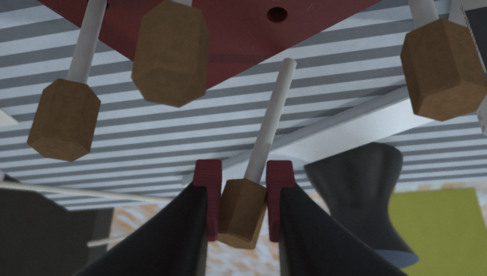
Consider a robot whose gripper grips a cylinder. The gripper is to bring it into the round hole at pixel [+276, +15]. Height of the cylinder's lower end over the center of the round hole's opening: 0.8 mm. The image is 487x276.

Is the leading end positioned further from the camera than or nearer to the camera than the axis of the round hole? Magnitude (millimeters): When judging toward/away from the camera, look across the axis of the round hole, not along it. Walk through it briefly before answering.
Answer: Leading end at (289, 62), round hole at (276, 15)
Gap along the axis ≈ 0.8 mm
Pushed straight in, it lands at (289, 60)
Its miss has a component of 46.0 px further from the camera
Scale that way ≈ 2.47 px/mm
Offset = 46.0 / 2.47 = 18.6 mm
Final answer: Further, 18.6 mm
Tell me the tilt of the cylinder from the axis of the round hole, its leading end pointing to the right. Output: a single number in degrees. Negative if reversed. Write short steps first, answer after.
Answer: Leading end at (289, 62)
50 mm back along its center line: (240, 215)
If it were straight, that would be at (299, 223)
The difference has a component of 58.2 px to the left
At about 4.11 px/mm, that's 58.2 / 4.11 = 14.2 mm
Its back end leans asin(14.2 / 50) = 16° that way, so its leading end points to the right
Final answer: 16
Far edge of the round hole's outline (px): (277, 22)
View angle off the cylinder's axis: 50°
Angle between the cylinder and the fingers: 32°
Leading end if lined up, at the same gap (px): (276, 17)
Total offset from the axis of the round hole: 18.8 mm
